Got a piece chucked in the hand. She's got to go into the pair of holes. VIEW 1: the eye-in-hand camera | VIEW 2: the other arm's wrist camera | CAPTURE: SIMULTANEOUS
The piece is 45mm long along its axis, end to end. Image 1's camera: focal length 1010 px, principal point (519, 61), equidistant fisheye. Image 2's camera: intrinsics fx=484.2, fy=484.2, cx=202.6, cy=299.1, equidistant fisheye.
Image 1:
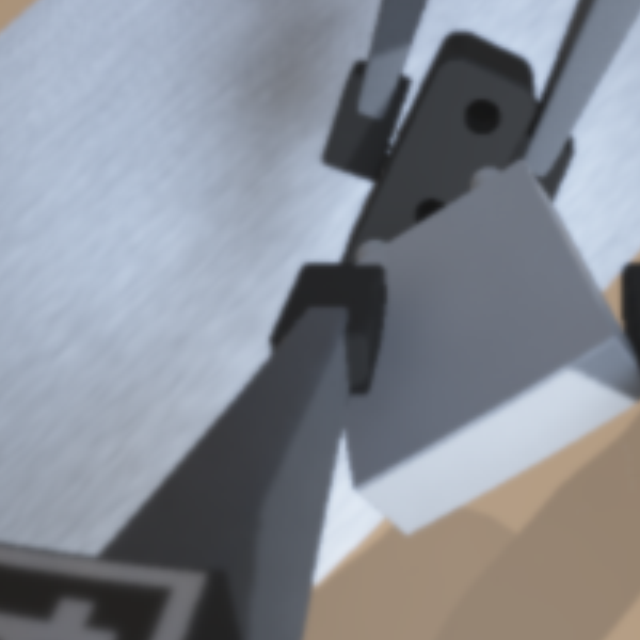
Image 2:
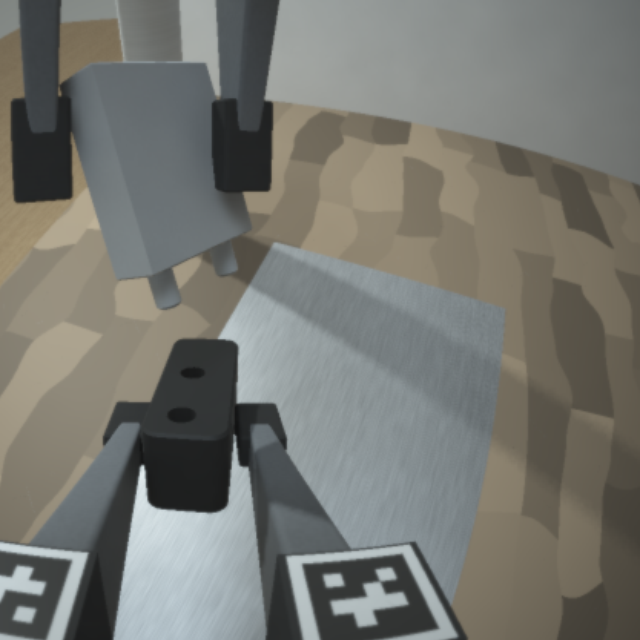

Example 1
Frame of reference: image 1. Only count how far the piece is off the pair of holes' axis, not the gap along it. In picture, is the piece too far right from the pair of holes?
No
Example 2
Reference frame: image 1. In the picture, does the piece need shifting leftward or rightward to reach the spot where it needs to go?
It needs shifting rightward.
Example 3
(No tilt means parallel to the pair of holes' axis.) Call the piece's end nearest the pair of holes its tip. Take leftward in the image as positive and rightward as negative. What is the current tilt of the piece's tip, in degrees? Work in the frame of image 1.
14°
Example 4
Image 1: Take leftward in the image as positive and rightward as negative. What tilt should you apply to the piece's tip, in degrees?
-14°
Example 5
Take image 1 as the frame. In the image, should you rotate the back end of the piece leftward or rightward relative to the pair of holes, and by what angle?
Leftward, 14°
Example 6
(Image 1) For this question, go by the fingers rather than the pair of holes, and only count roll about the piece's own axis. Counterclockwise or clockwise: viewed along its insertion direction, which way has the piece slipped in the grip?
It has slipped counterclockwise in the grip.
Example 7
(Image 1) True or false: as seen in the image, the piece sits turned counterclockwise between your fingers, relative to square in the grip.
True
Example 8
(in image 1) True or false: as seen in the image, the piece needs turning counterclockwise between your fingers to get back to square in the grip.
False
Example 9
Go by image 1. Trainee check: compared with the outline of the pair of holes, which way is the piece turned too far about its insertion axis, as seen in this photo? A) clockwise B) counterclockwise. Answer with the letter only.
A
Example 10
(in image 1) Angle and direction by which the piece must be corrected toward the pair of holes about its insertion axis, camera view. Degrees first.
33° counterclockwise
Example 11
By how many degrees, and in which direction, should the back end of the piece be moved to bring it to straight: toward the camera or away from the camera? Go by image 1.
7°, toward the camera
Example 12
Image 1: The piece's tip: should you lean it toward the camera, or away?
away
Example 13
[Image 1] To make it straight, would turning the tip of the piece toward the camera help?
No
